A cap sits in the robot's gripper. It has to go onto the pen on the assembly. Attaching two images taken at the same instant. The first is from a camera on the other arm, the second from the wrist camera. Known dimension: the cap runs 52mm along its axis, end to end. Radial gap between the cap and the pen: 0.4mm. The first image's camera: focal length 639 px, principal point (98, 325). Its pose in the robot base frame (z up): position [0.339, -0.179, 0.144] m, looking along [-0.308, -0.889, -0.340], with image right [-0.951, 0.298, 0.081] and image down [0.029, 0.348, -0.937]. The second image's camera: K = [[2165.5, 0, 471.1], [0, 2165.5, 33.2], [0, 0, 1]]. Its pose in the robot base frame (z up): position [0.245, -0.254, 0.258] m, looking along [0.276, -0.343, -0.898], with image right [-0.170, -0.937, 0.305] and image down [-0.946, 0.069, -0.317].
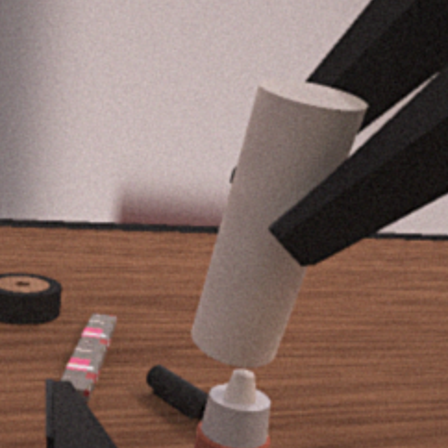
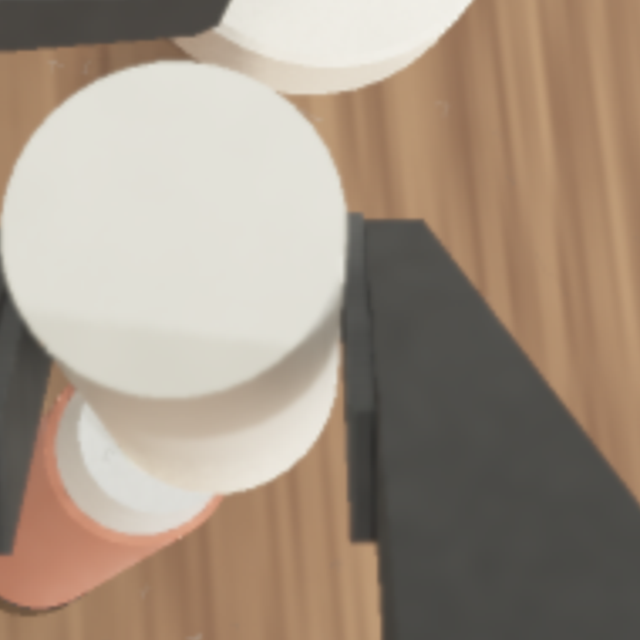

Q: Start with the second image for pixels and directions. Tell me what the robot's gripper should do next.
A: Swing the cap's back end 14 deg right and 2 deg toward the top of the picture, pivoting on its leading end. Move the cap 2 mm left and 3 mm toward the bottom of the picture. Then guide it straight on.
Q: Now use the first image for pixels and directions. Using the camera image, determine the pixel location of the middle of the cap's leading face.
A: (233, 342)
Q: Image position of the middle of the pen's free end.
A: (243, 373)
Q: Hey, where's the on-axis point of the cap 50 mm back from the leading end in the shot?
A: (308, 105)
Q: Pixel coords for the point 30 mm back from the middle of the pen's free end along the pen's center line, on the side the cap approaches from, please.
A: (267, 235)
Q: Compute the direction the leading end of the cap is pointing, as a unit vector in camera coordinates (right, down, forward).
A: [-0.14, 0.82, 0.55]
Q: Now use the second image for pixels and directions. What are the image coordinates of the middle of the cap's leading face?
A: (217, 372)
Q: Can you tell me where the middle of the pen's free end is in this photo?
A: (173, 419)
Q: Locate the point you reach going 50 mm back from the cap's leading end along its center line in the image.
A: (176, 233)
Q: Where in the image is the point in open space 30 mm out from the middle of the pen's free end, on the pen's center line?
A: (257, 348)
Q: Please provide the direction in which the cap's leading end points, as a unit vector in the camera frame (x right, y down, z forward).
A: [-0.07, 0.30, 0.95]
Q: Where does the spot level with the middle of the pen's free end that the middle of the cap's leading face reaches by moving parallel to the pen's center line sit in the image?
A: (201, 386)
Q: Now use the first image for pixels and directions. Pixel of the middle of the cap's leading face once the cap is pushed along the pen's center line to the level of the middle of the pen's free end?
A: (228, 369)
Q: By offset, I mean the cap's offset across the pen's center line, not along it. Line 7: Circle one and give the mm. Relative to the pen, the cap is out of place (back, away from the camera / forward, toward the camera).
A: Back, away from the camera, 1 mm
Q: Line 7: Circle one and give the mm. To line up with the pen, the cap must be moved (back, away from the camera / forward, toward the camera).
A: Forward, toward the camera, 1 mm
